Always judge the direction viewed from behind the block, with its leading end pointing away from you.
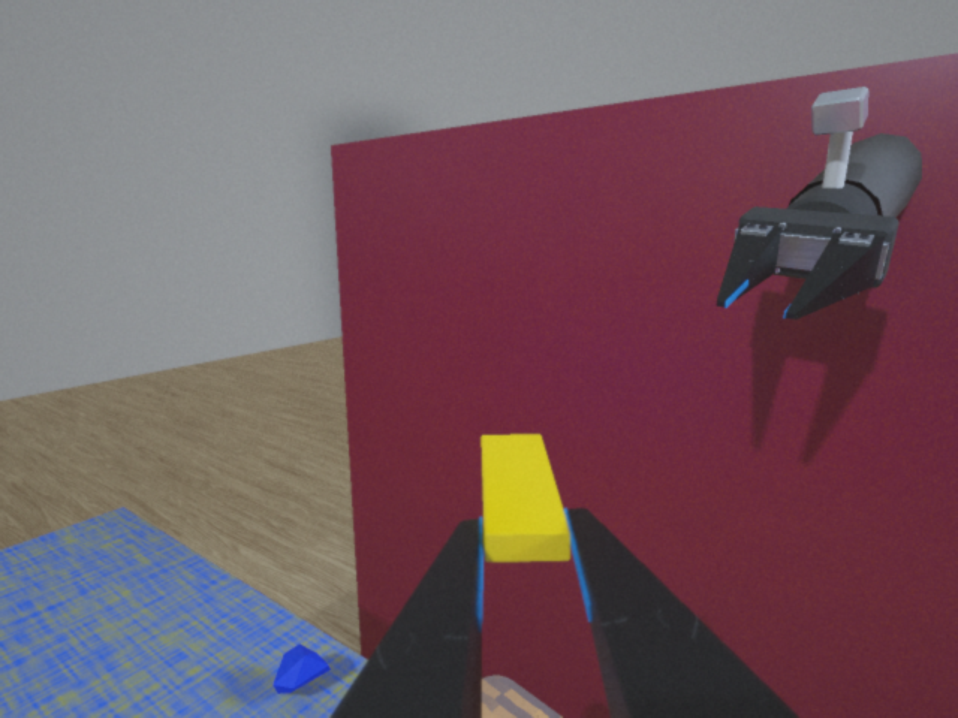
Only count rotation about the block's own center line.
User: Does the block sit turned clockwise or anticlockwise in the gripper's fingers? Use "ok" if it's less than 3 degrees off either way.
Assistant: Clockwise
